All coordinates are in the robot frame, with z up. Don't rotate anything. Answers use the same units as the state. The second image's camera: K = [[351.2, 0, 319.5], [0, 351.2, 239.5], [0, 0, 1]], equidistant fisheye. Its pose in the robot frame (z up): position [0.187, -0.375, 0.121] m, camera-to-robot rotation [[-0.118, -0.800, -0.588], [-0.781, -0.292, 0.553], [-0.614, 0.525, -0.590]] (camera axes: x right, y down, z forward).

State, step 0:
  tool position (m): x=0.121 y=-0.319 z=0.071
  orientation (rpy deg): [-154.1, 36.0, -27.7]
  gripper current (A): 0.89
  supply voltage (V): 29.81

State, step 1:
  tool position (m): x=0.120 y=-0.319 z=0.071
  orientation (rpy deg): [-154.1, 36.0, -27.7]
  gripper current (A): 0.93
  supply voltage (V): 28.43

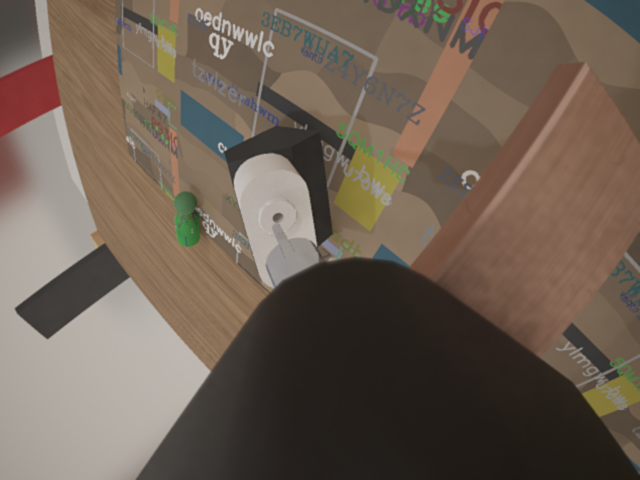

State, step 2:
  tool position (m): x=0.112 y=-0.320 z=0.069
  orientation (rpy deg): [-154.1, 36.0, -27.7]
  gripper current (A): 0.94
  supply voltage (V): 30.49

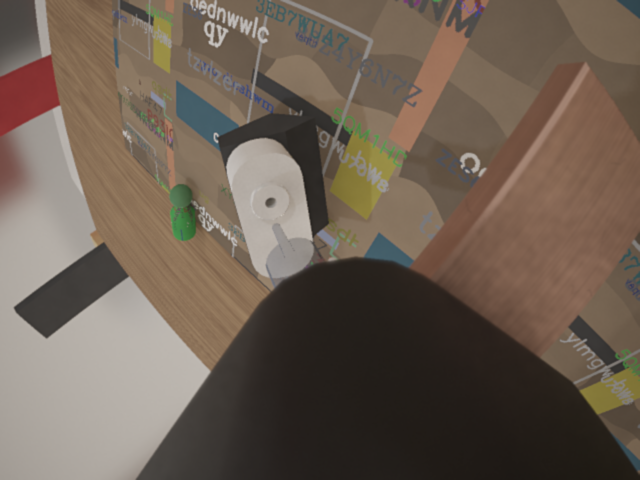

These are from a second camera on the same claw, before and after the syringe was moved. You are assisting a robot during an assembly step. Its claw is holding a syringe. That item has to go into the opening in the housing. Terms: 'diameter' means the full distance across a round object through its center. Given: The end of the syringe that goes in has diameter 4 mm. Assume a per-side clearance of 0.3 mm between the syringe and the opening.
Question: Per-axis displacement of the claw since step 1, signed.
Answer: x=-0.008 y=-0.001 z=-0.002
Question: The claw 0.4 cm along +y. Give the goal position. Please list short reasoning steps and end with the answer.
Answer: Now at x=0.112 y=-0.320 z=0.069
Move by x=0.000 y=0.004 z=0.000
x: 0.112 + 0.000 = 0.112
y: -0.320 + 0.004 = -0.316
z: 0.069 + 0.000 = 0.069
Answer: x=0.112 y=-0.316 z=0.069
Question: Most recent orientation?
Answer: [-154.1, 36.0, -27.7]
